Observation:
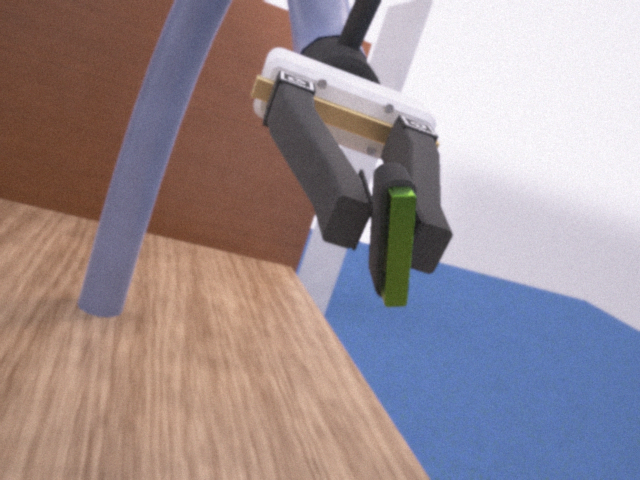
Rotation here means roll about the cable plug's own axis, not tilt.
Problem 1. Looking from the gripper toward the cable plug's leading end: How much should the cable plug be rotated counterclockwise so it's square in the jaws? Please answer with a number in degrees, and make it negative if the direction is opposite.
+20
